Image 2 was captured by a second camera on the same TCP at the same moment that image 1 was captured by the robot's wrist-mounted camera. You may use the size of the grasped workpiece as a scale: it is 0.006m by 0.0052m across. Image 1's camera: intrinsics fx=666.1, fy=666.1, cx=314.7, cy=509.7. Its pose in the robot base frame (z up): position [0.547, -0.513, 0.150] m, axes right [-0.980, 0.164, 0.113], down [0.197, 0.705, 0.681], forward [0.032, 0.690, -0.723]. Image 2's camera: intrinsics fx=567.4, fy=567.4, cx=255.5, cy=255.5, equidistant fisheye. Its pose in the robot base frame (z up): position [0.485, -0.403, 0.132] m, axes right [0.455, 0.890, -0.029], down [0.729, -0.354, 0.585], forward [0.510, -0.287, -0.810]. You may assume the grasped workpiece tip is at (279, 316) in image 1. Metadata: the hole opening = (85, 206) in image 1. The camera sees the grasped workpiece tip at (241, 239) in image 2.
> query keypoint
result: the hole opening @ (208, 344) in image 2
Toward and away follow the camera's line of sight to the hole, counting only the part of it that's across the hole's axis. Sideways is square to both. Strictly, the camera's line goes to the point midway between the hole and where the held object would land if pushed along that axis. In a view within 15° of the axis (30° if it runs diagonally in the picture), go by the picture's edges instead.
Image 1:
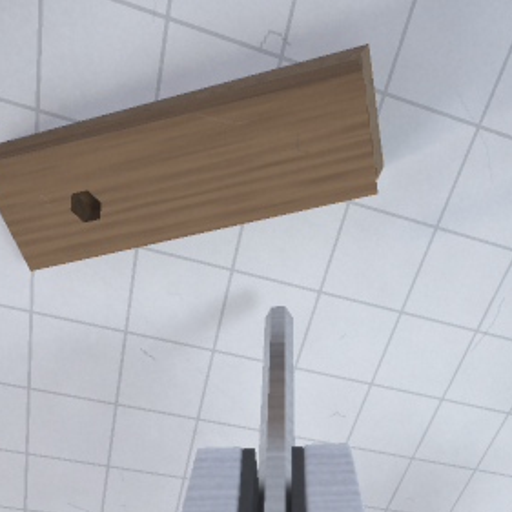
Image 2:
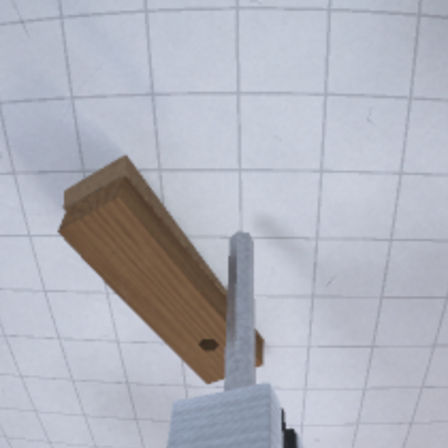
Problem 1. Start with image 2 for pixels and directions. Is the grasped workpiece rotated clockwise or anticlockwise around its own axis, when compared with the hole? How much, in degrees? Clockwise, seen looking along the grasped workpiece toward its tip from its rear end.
clockwise, 10.5°

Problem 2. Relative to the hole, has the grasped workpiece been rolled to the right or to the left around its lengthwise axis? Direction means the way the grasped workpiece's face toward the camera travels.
right

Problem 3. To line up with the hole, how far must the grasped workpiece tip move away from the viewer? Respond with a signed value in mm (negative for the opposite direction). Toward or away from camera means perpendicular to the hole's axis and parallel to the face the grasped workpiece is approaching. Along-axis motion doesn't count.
42.3

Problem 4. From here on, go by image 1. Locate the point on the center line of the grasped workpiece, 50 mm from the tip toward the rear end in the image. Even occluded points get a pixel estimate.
(276, 467)

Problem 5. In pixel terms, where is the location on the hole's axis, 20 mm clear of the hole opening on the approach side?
(60, 249)

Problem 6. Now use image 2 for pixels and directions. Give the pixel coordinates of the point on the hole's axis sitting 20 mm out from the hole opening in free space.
(205, 399)

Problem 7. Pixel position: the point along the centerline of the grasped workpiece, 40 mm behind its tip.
(240, 366)

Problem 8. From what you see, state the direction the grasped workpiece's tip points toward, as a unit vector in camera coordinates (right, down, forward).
[-0.01, -0.64, 0.77]

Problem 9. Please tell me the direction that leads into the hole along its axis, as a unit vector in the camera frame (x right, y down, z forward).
[-0.01, -0.64, 0.77]

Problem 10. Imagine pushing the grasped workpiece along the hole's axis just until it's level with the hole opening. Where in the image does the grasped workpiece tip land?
(241, 234)

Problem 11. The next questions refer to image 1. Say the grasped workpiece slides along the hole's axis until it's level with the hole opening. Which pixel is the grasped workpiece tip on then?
(279, 312)
